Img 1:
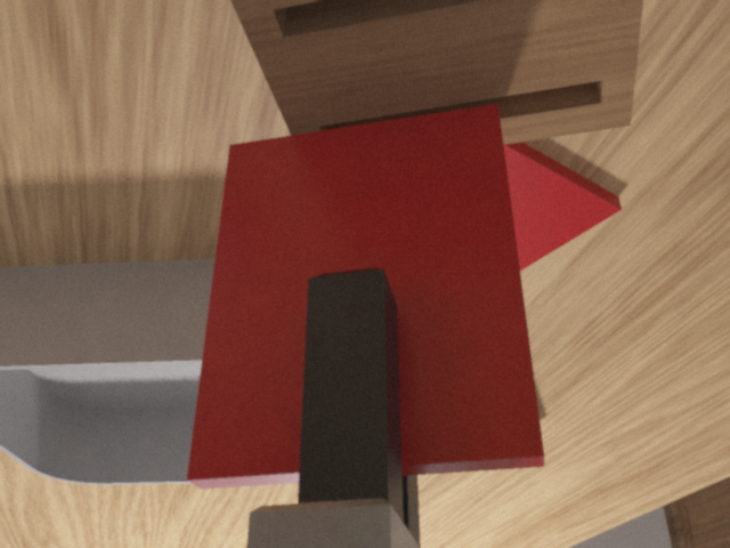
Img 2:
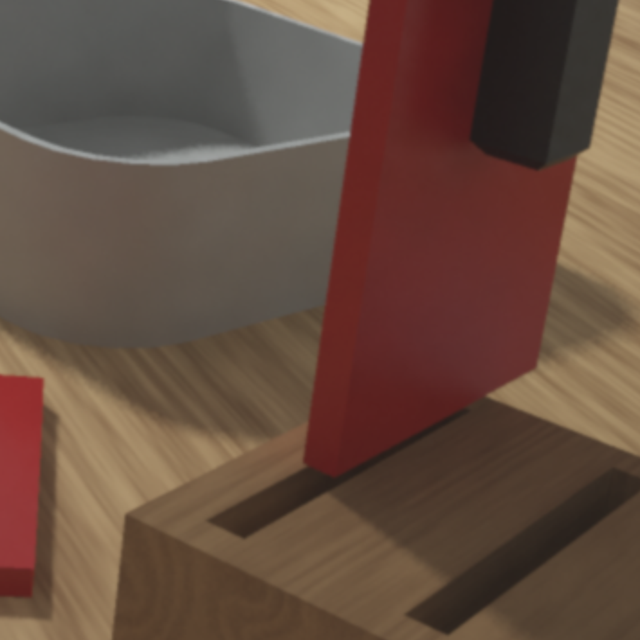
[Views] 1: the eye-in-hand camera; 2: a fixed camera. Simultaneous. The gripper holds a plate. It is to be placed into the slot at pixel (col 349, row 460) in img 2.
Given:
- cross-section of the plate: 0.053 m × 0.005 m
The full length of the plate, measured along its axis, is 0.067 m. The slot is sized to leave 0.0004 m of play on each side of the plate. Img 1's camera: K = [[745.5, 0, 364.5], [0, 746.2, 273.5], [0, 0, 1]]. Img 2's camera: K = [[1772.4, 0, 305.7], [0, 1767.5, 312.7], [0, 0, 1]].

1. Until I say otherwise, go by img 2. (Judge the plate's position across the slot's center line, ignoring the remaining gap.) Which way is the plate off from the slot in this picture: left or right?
right
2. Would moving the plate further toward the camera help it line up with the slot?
Yes
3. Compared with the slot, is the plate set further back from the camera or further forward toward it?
Further back
